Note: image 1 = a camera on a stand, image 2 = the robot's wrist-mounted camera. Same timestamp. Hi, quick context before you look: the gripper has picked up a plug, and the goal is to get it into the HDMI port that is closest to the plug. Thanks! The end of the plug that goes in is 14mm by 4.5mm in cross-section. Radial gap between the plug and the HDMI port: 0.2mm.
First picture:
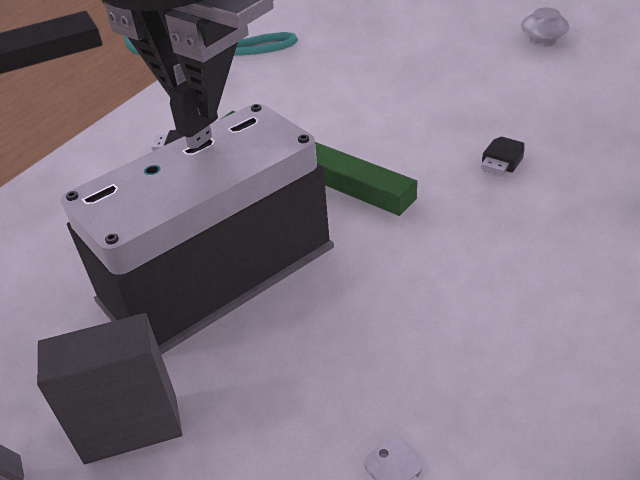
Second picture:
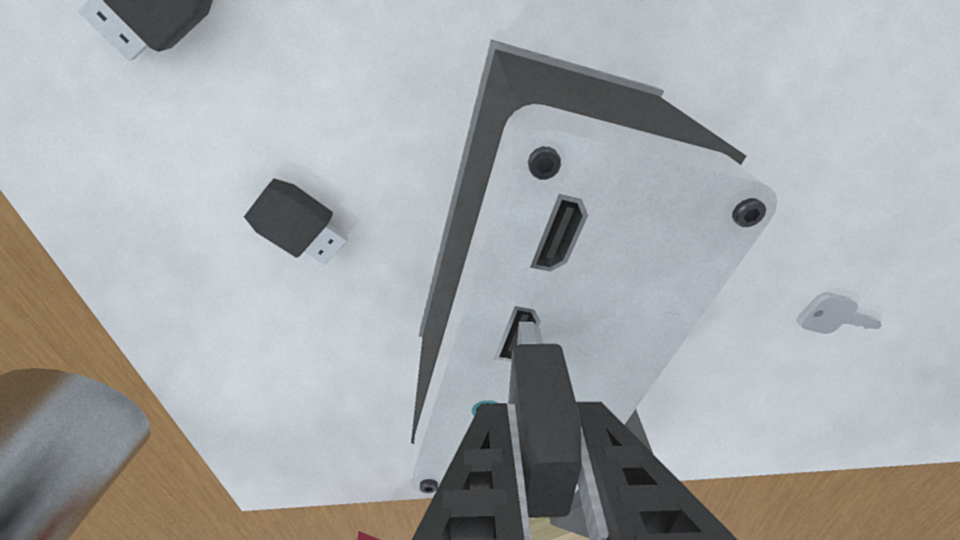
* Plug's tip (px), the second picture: [527, 345]
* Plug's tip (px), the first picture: [201, 141]
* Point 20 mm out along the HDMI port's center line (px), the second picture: [530, 414]
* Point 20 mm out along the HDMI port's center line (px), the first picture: [191, 111]
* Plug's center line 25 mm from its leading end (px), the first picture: [191, 95]
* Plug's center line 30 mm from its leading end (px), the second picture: [550, 486]
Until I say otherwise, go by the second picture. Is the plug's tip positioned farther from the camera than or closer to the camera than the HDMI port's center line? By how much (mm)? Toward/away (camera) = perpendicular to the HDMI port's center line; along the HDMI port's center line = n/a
Closer, 0.2 mm
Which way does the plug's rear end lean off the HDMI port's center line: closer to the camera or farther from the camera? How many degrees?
0°
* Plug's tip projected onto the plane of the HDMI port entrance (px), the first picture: [202, 147]
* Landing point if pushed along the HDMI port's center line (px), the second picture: [525, 334]
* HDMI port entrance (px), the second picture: [518, 336]
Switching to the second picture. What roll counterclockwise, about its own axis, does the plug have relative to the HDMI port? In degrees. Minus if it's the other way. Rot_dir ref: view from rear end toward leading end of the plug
14
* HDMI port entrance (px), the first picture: [199, 146]
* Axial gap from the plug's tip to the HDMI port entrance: 3.3 mm
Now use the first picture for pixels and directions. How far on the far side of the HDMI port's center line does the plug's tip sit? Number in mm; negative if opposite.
-0.9
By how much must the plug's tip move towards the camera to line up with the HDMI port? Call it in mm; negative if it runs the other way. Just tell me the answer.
-0.9
